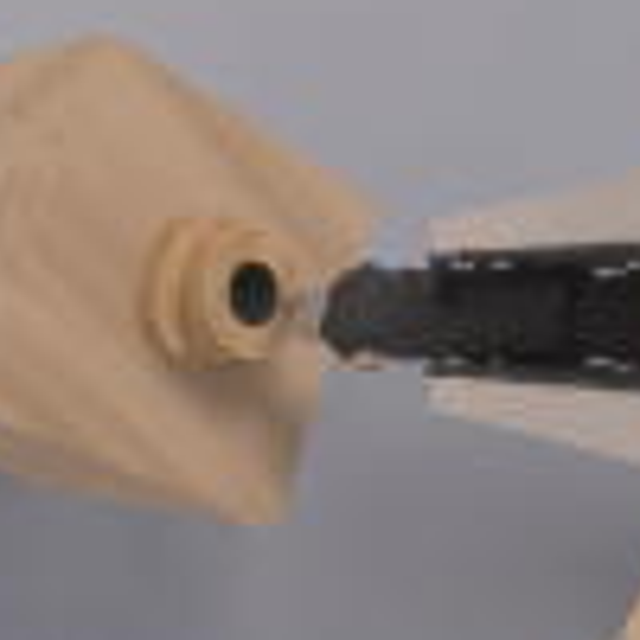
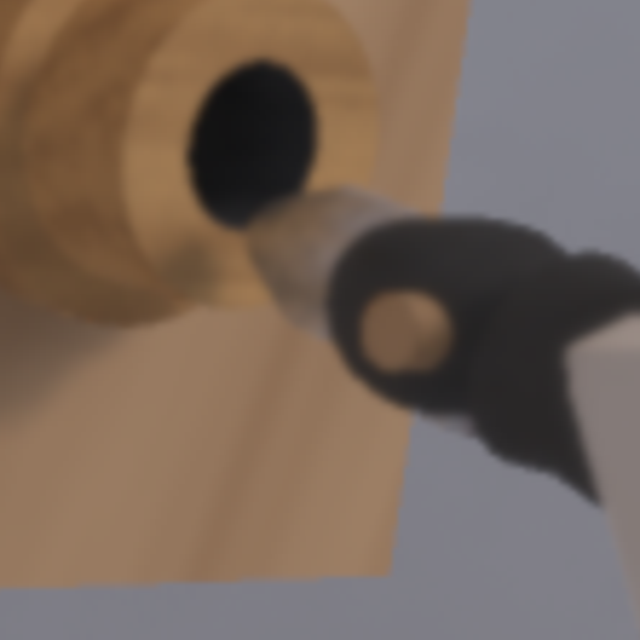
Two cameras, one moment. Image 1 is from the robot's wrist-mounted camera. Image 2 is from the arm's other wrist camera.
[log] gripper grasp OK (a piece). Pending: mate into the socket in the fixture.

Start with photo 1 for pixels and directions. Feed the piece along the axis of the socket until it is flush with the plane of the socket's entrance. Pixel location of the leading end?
(272, 313)
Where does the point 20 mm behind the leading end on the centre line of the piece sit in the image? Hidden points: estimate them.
(444, 315)
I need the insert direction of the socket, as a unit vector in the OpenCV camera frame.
[-0.67, -0.01, 0.74]
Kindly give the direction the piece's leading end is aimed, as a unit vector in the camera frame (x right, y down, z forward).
[-0.78, -0.01, 0.63]
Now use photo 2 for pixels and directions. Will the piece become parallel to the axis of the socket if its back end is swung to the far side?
no
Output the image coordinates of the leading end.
(274, 233)
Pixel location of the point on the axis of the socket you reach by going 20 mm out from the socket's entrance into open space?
(628, 225)
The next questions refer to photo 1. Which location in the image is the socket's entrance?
(254, 294)
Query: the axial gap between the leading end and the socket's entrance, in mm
2.9
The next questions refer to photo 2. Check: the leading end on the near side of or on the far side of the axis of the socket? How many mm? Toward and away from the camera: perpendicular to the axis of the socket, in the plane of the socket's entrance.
0.5 mm to the near side
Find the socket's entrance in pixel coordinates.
(253, 145)
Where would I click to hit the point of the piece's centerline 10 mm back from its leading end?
(458, 314)
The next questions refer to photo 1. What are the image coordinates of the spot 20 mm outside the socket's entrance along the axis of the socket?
(383, 293)
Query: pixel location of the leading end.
(290, 313)
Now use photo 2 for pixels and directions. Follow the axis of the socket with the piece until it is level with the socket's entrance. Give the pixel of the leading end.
(225, 222)
